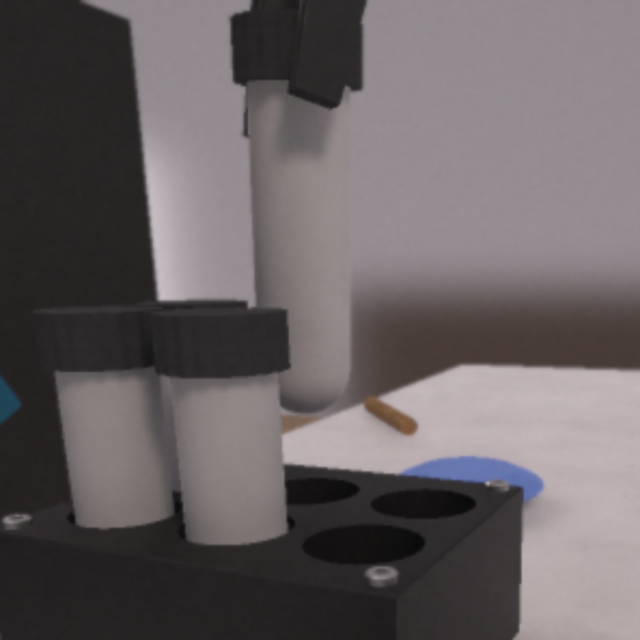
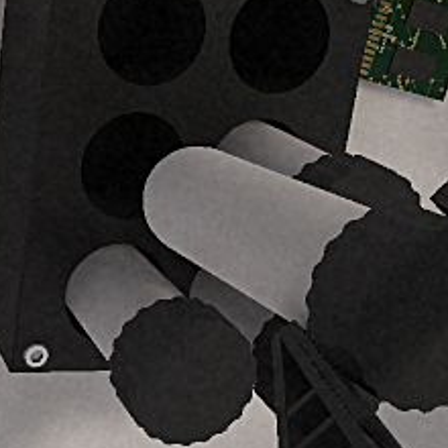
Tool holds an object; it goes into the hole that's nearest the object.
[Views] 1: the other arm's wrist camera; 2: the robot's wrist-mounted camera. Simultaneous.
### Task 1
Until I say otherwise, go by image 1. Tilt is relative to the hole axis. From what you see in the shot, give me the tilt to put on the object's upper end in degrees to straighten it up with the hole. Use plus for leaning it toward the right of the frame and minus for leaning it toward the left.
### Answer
-2°
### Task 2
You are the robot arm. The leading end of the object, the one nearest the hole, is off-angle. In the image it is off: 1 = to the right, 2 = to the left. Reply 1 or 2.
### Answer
2
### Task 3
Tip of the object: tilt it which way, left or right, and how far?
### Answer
2° to the right
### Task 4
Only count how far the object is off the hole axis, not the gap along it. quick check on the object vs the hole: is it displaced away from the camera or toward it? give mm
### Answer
toward the camera, 1.6 mm
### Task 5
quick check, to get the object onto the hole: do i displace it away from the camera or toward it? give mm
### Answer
away from the camera, 1.6 mm
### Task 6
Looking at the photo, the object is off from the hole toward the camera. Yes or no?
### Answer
Yes
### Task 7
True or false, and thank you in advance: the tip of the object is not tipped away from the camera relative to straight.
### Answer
False
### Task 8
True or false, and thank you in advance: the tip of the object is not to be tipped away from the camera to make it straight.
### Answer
True
